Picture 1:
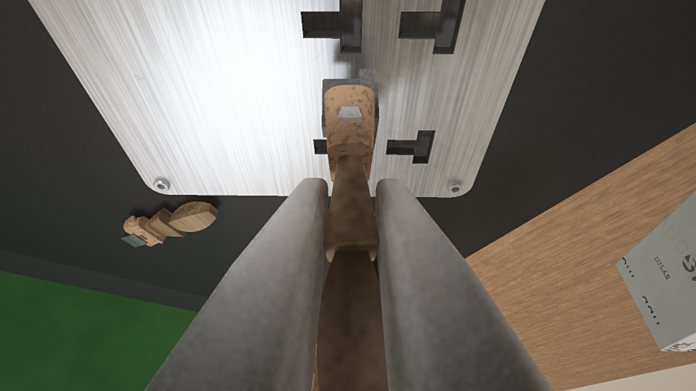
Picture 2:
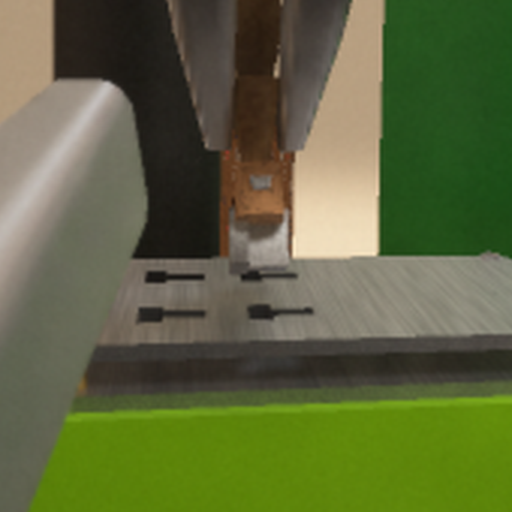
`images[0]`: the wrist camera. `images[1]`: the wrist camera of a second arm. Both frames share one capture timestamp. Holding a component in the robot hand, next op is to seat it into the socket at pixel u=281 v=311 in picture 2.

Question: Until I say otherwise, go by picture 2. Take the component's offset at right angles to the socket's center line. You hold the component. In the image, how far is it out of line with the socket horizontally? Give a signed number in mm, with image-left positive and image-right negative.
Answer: +4.4 mm

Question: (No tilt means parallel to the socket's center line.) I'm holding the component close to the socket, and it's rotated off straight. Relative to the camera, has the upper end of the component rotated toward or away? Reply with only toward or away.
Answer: away

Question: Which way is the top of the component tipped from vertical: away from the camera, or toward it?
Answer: away

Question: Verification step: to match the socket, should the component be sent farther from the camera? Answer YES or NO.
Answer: NO

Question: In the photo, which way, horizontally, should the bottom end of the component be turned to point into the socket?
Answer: Left
